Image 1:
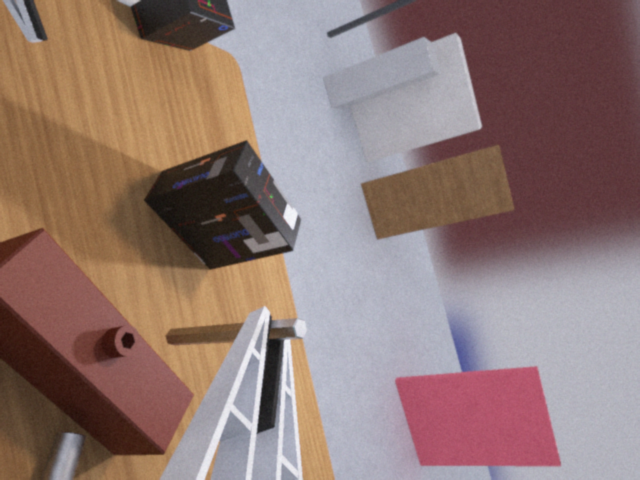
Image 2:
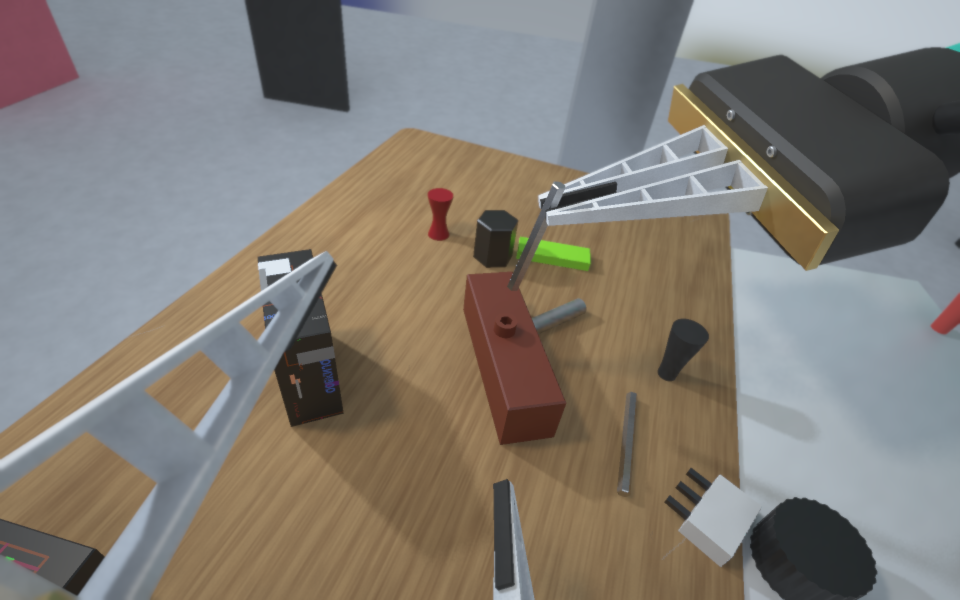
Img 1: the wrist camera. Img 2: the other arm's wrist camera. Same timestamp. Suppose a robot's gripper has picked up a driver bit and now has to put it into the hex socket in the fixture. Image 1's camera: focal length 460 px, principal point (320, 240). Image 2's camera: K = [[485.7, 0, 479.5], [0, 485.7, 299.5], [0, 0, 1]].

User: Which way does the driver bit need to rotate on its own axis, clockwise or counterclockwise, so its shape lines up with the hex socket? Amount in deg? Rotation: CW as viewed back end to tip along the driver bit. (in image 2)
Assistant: Clockwise, 1°

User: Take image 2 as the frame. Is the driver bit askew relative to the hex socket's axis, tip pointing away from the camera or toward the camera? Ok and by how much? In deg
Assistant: Away, 1°

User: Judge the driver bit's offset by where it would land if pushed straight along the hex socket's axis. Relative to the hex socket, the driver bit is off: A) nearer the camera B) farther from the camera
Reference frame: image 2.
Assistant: B

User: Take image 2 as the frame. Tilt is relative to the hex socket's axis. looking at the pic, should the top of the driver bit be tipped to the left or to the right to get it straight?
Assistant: left

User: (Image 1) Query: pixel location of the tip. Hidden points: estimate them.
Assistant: (171, 337)

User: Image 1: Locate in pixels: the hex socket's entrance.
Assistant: (128, 340)

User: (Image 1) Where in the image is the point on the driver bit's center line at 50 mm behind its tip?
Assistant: (257, 331)

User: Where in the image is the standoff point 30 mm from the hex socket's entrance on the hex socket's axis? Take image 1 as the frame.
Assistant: (179, 332)

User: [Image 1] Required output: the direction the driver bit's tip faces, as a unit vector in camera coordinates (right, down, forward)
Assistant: [-0.80, 0.16, 0.58]

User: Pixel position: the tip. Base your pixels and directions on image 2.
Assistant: (512, 287)

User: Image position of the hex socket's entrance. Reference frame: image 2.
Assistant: (506, 320)

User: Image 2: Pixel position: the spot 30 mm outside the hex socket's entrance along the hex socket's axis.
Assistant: (513, 282)

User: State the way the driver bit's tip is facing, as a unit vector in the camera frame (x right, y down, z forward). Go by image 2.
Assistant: [-0.27, 0.68, 0.68]

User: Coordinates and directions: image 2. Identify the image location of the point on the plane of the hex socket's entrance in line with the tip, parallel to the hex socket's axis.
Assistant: (506, 318)

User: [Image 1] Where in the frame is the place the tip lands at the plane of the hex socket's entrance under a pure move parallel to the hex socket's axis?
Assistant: (129, 343)
